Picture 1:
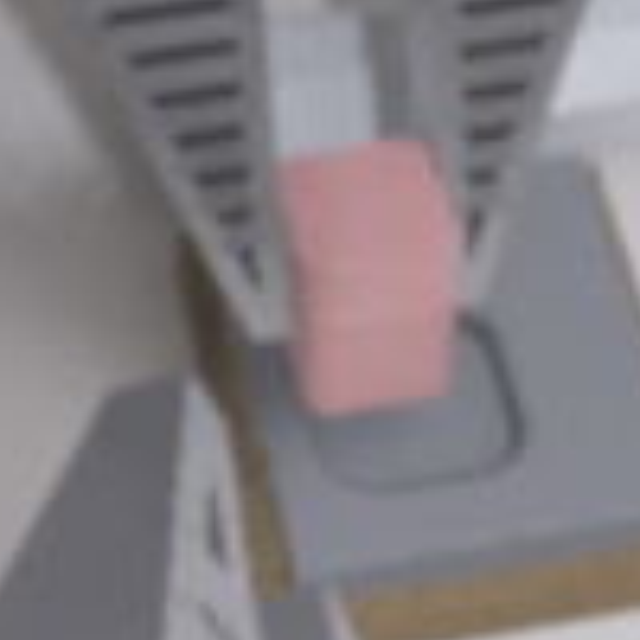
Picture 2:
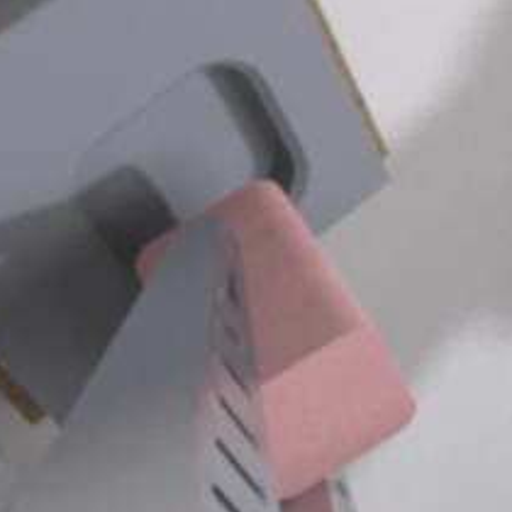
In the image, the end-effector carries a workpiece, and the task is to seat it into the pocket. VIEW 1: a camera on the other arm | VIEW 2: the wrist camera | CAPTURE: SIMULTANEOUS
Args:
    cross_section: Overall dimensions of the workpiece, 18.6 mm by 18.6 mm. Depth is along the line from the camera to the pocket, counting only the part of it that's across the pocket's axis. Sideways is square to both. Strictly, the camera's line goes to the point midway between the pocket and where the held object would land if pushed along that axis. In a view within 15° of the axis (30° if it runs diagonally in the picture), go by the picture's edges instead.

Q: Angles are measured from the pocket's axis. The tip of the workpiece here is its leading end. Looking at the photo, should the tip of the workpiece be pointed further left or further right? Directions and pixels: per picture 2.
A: It should be pointed further left.
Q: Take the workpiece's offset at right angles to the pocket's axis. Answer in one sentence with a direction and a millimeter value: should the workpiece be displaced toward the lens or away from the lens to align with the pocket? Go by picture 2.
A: It should be displaced 5.5 mm toward the lens.
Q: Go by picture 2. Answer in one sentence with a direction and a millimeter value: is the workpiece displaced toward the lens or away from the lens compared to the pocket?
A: It is displaced 5.5 mm away from the lens.
